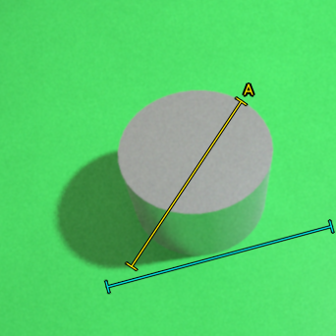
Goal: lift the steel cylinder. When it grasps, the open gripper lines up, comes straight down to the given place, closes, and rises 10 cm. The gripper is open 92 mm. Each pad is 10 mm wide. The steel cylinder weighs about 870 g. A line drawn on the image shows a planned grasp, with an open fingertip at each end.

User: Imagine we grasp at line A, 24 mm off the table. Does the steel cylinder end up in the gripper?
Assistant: Yes
